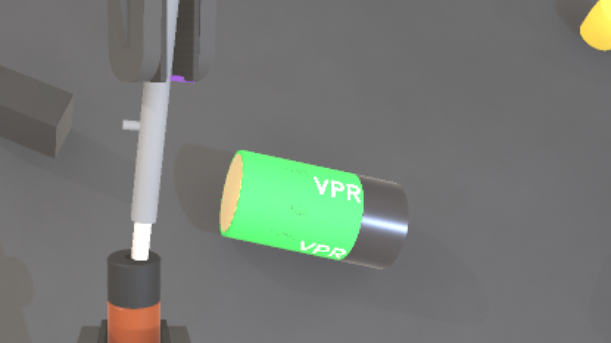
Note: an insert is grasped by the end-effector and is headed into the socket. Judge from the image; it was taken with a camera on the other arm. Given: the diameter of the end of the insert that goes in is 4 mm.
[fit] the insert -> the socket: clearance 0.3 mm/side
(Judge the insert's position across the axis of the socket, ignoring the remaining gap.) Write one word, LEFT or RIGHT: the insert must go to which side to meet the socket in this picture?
LEFT
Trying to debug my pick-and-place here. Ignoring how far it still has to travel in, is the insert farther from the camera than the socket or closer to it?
Closer
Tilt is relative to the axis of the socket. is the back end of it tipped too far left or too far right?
right
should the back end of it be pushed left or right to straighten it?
left
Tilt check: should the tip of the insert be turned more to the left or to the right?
right
